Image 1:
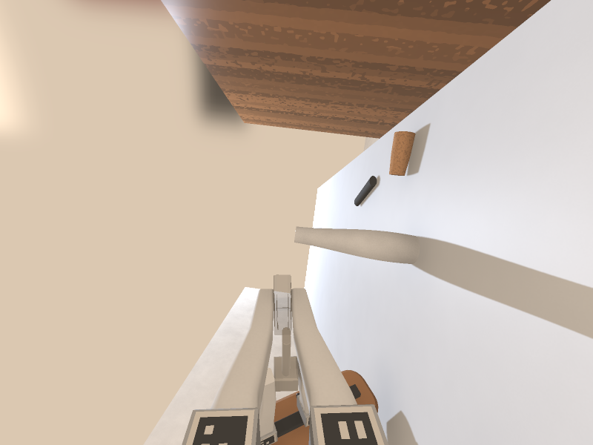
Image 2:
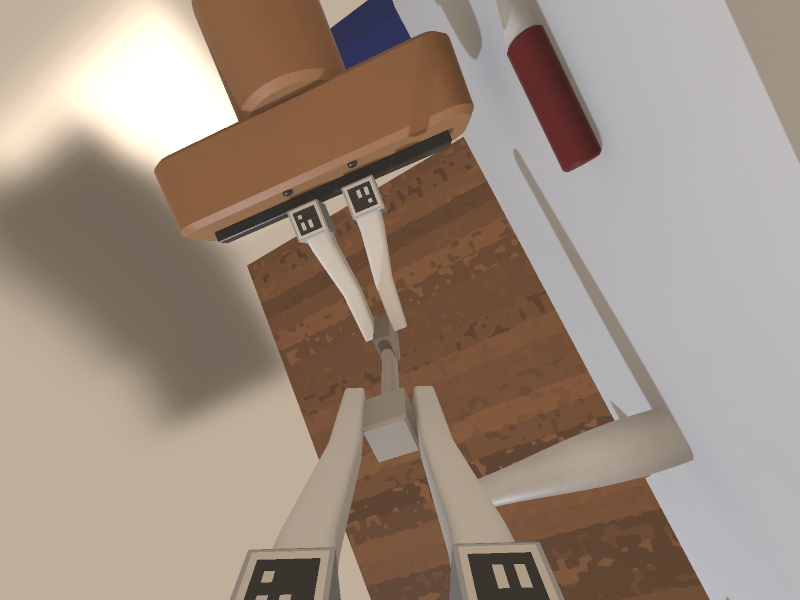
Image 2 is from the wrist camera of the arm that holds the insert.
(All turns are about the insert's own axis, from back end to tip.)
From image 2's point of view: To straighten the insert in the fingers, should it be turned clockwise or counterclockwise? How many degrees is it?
clockwise, 20°
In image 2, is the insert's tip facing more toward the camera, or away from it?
away
